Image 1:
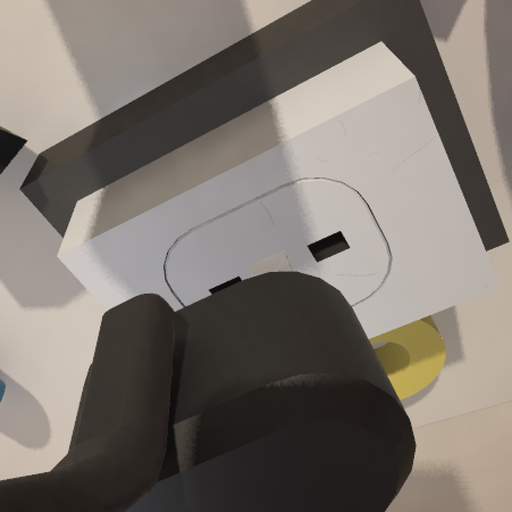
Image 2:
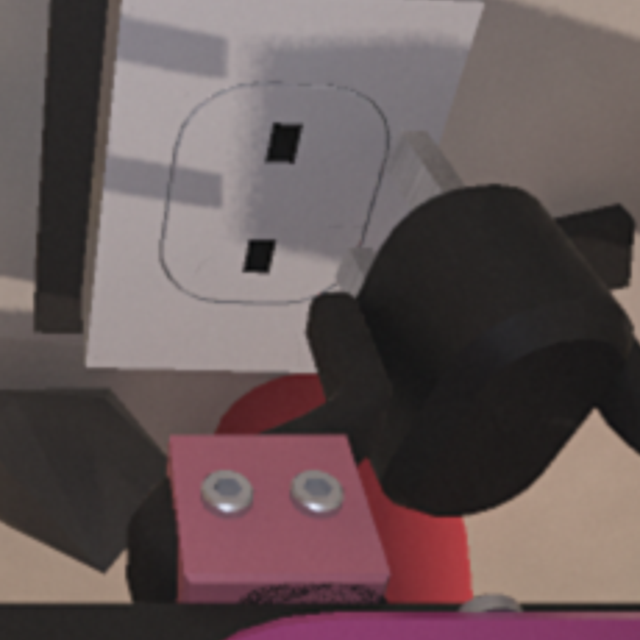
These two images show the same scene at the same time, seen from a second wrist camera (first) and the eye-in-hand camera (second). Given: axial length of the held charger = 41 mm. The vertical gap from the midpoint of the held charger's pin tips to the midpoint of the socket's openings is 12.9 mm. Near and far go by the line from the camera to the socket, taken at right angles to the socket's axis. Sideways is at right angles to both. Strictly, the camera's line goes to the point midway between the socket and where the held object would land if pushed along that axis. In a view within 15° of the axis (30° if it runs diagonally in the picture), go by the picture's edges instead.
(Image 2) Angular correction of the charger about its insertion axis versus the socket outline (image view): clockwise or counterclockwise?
counterclockwise
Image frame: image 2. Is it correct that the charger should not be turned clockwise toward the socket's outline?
Yes
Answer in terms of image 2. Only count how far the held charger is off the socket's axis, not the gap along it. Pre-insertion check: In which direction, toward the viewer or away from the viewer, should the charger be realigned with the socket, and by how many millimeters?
Away from the viewer, 1.1 mm
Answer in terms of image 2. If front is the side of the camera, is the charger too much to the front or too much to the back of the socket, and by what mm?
Too much to the front, 1.1 mm.
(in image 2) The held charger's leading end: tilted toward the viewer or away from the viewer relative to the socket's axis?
Toward
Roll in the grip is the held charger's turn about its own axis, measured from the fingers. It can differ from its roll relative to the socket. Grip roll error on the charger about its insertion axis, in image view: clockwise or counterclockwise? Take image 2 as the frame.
clockwise
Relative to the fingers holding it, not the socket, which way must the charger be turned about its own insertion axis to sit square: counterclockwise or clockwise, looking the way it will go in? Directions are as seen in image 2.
Counterclockwise
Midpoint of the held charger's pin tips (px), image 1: (213, 292)
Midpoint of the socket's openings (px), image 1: (277, 269)
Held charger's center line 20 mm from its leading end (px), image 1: (221, 372)
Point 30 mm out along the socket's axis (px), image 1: (301, 400)
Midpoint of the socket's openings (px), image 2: (271, 202)
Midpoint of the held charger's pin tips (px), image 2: (376, 206)
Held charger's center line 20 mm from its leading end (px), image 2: (434, 304)
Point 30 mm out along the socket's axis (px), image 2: (315, 322)
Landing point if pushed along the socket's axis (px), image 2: (352, 161)
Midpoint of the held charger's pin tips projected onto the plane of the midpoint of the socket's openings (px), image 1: (212, 245)
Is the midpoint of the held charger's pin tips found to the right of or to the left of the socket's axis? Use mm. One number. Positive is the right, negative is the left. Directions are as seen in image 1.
-12.3
